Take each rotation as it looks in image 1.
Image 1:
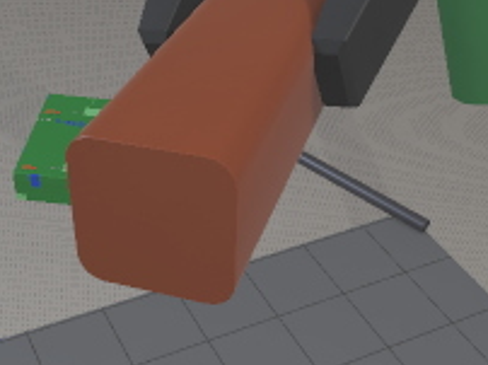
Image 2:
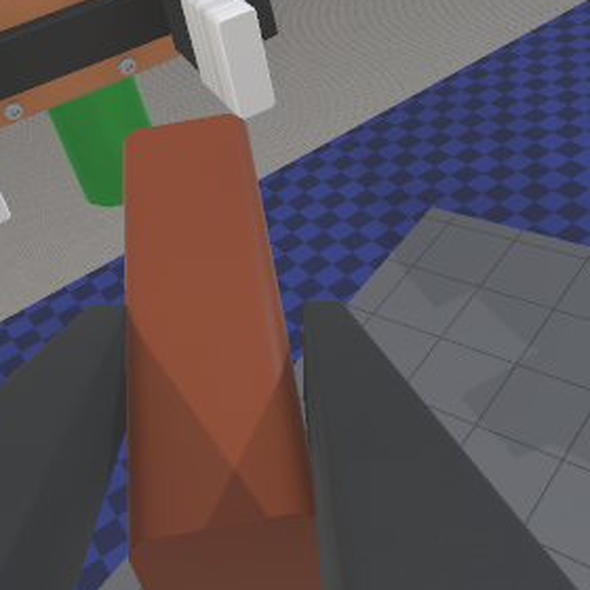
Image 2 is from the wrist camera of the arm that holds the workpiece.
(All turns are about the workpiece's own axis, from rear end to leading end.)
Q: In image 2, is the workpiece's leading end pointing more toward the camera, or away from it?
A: Away
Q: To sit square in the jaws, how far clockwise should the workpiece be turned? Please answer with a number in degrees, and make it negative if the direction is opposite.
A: -6.6
